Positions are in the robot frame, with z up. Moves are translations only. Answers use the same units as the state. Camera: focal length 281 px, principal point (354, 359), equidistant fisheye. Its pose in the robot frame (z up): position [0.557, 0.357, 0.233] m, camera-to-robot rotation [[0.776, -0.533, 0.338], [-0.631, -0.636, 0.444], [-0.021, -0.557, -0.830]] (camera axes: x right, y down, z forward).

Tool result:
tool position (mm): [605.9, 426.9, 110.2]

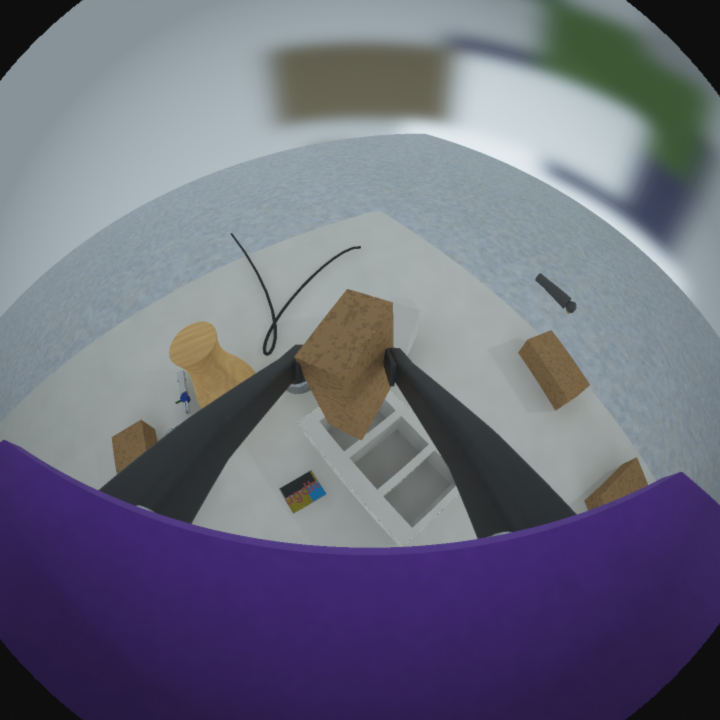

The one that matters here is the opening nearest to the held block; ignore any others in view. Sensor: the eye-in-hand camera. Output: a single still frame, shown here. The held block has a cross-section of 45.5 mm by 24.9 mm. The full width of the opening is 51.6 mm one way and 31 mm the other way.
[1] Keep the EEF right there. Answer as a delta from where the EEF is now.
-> [0.0, 0.0, 0.0]

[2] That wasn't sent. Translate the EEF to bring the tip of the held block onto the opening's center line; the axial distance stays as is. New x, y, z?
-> [605.6, 431.1, 110.2]
